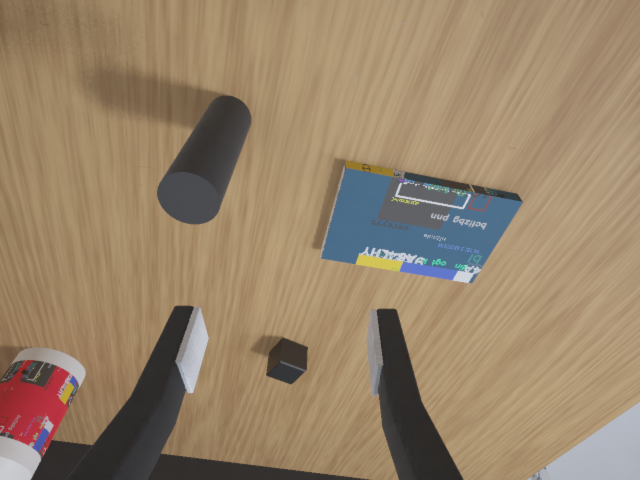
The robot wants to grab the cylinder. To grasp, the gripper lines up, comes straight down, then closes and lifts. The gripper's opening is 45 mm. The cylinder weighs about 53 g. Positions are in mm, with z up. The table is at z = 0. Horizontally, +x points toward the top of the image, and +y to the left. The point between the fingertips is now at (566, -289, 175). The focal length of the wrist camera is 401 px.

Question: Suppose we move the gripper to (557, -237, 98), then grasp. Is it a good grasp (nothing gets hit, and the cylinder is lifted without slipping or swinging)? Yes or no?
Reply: No

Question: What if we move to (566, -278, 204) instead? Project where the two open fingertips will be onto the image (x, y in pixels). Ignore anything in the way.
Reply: (123, 426) and (328, 429)

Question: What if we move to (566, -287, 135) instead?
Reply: (224, 233) and (352, 235)

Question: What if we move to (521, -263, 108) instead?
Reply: (201, 273) and (295, 274)

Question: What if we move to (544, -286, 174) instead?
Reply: (207, 365) and (351, 367)

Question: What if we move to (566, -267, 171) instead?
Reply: (131, 309) and (288, 311)

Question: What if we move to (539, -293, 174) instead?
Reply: (232, 373) and (372, 375)

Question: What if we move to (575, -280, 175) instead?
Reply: (164, 300) and (335, 303)

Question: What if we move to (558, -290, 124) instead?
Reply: (242, 232) and (359, 234)
